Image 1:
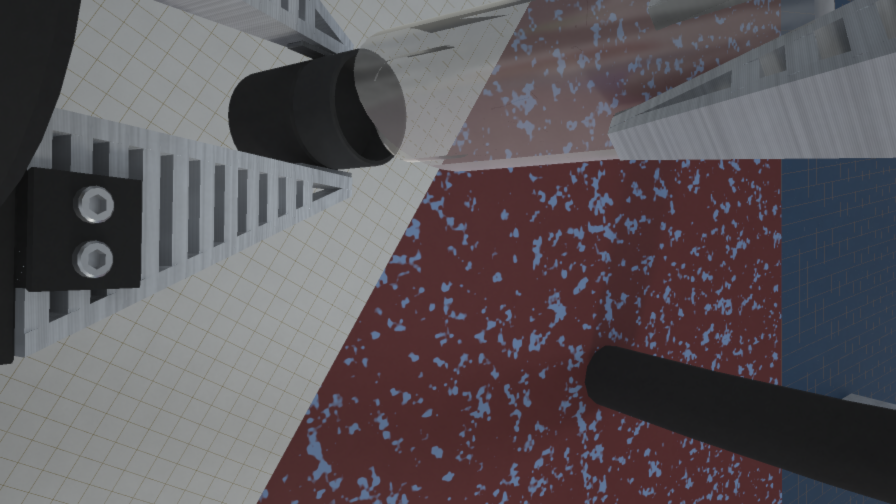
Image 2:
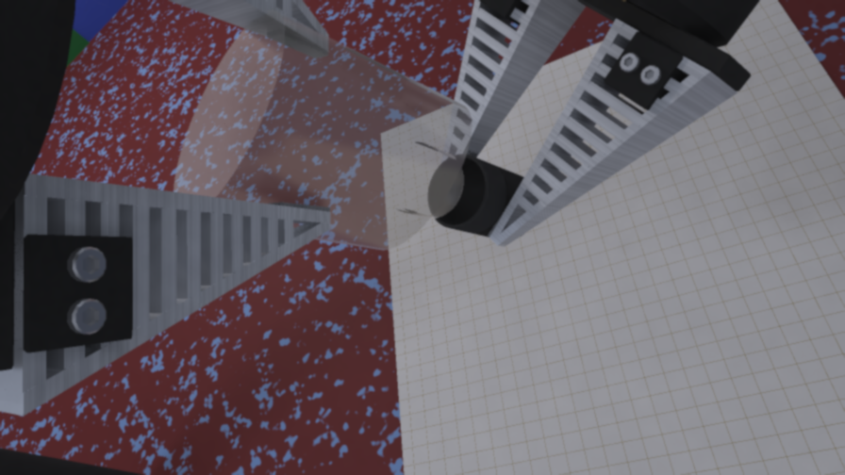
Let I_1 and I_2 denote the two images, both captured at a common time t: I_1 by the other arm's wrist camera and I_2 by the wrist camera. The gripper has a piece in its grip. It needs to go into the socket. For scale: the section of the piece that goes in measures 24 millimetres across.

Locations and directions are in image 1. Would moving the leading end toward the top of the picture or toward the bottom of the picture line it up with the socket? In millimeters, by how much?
up, 2 mm

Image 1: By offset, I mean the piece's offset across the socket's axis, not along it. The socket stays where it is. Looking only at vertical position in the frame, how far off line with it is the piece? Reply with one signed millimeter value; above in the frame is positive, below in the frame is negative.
-2 mm
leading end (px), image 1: [403, 110]
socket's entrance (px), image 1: [372, 107]
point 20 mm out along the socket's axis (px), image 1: [441, 96]
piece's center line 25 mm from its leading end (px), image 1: [498, 95]
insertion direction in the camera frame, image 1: [-0.83, 0.00, 0.56]
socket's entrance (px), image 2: [456, 190]
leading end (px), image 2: [437, 185]
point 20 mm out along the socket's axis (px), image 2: [420, 179]
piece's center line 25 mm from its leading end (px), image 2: [388, 170]
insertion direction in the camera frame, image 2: [0.64, 0.13, 0.76]
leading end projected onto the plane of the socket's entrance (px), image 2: [452, 190]
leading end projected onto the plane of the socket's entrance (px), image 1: [373, 114]
